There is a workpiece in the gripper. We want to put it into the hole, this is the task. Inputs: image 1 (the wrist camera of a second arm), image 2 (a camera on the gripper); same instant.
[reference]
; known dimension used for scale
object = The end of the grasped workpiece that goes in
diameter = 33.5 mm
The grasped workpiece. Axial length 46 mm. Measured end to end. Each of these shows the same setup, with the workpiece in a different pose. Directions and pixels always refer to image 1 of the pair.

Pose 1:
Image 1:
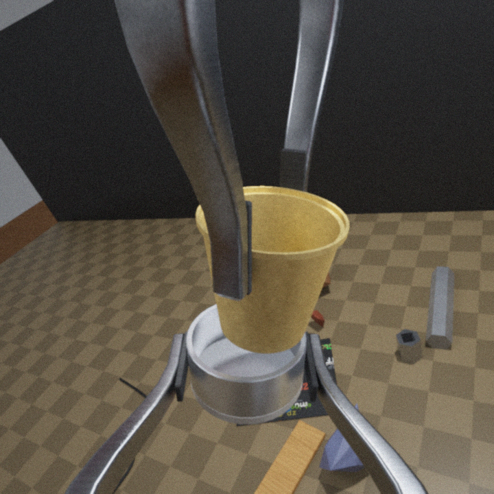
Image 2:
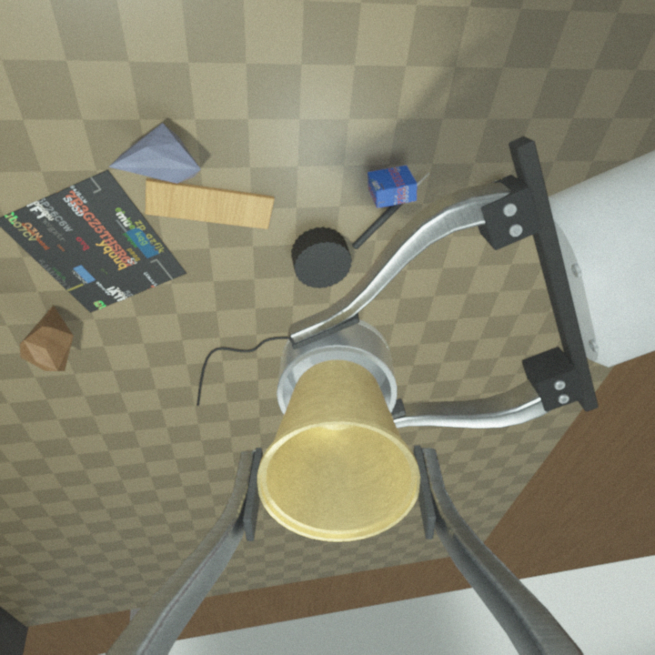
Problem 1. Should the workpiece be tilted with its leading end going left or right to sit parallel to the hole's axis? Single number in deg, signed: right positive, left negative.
+3

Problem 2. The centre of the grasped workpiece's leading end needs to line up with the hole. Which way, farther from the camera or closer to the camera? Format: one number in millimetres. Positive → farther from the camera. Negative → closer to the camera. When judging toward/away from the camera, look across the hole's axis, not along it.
+3
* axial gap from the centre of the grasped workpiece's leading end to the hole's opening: 9 mm

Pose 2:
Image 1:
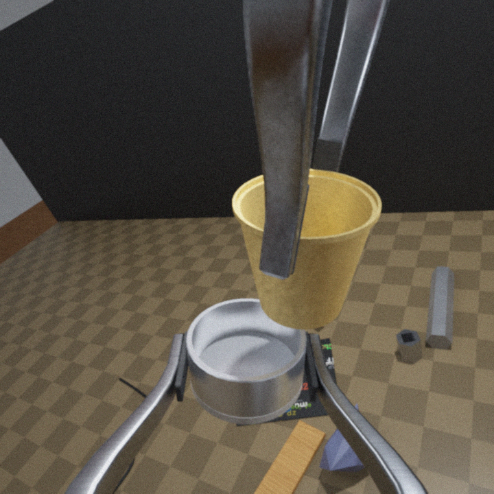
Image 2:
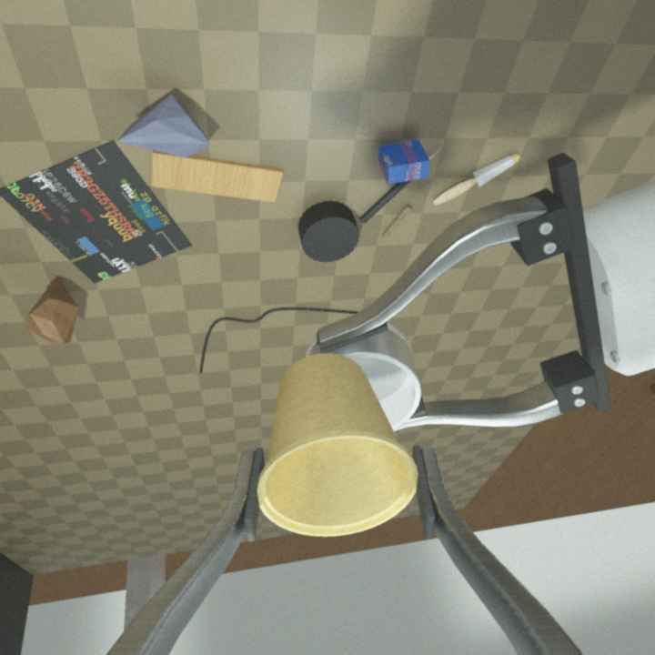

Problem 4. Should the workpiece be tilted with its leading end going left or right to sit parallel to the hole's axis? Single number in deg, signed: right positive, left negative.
-2

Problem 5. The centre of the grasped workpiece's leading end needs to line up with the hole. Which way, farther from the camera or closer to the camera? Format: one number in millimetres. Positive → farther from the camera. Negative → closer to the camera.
-10
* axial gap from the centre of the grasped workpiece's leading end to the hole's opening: 12 mm

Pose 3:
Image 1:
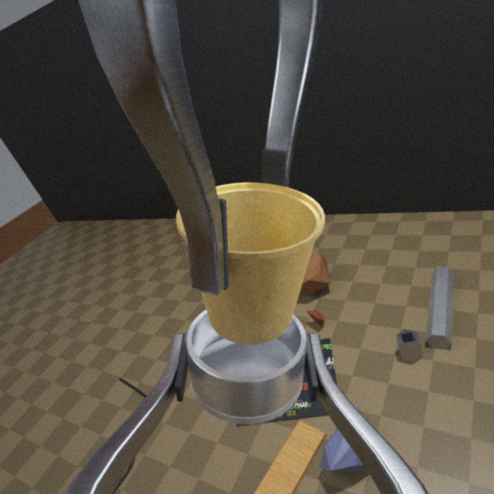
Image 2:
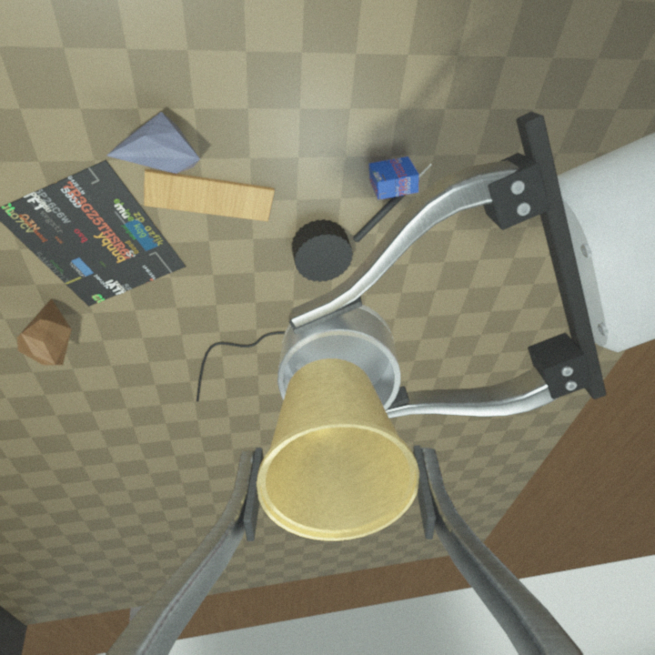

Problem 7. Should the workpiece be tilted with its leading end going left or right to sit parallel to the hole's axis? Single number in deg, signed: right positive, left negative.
0

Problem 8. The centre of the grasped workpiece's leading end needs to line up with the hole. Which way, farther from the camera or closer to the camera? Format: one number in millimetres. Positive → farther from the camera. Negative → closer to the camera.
-3
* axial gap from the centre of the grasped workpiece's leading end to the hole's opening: 8 mm

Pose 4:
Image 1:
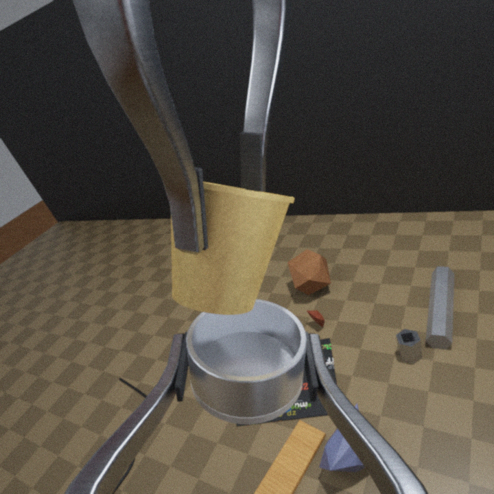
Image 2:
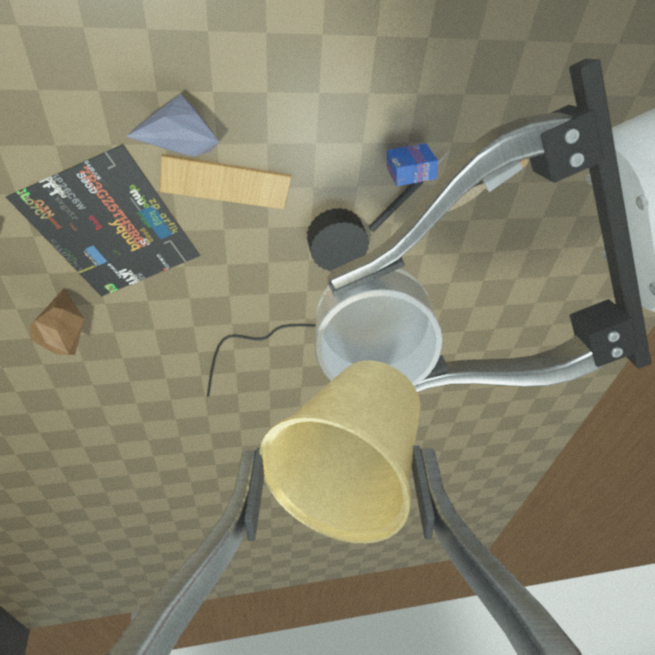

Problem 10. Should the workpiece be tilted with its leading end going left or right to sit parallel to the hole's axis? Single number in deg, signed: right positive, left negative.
+11

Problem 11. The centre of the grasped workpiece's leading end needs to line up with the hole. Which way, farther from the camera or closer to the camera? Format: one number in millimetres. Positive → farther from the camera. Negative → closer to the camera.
-8
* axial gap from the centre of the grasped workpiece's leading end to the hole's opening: 12 mm

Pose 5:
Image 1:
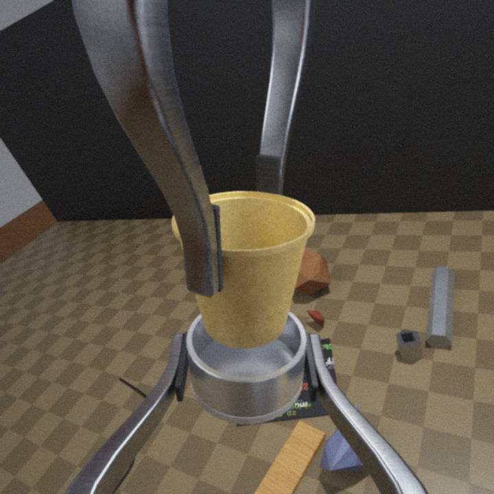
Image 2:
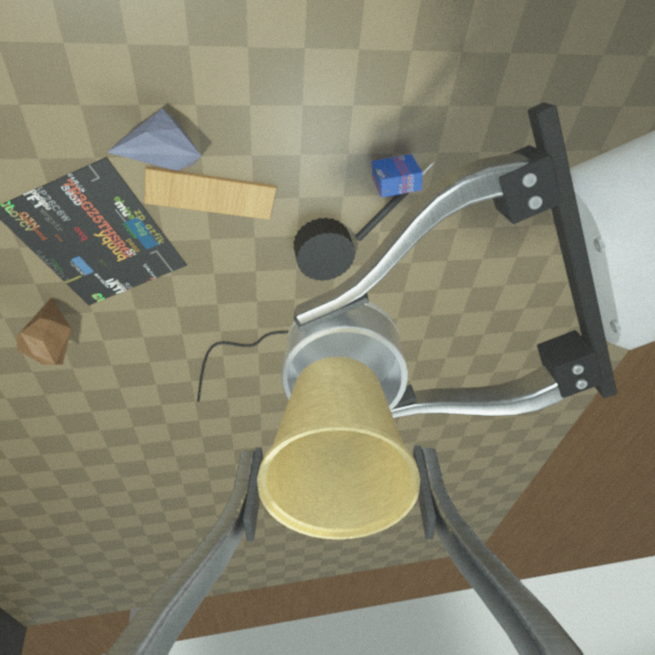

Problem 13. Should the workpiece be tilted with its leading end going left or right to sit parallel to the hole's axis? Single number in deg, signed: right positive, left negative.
0

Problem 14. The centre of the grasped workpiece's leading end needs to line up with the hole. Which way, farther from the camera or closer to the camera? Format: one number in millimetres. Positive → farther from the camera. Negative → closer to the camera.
-3
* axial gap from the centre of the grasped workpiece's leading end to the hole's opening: 5 mm
